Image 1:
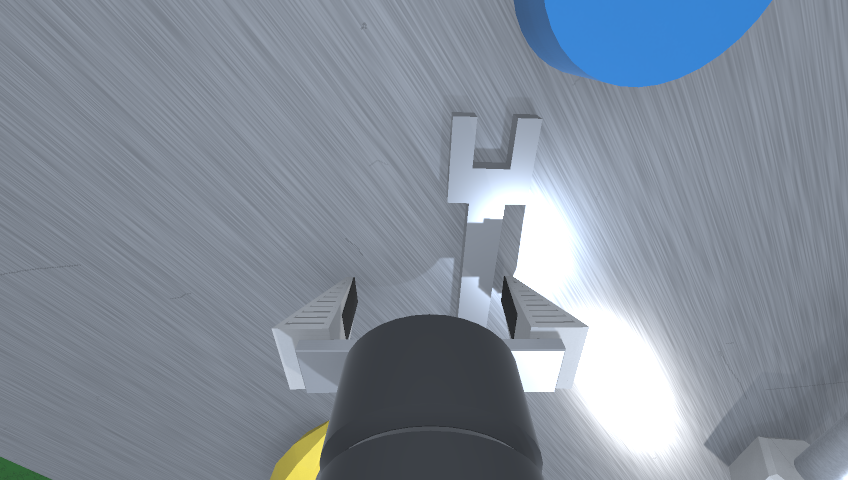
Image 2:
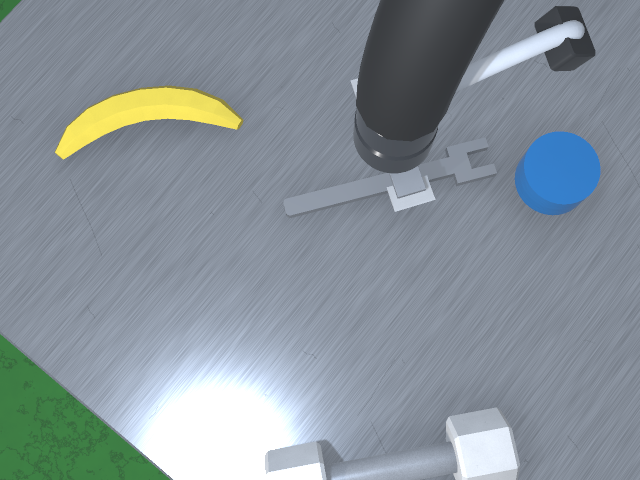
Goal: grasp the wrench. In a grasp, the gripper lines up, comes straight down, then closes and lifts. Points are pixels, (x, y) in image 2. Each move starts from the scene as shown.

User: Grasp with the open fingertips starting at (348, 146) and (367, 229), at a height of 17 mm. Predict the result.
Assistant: The fingers miss it, and close on air.

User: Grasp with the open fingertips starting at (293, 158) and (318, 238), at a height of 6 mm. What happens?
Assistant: It's held firmly, and lifts cleanly.

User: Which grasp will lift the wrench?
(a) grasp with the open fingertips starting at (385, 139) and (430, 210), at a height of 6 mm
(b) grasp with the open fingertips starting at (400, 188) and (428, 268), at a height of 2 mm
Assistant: (a)

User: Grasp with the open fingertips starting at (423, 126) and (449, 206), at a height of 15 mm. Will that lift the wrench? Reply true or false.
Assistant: false

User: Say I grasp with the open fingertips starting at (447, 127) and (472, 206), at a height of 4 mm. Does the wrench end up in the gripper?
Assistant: Yes

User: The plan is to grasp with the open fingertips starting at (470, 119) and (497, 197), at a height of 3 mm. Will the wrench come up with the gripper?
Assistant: Yes

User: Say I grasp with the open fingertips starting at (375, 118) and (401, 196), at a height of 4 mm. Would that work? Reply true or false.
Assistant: true
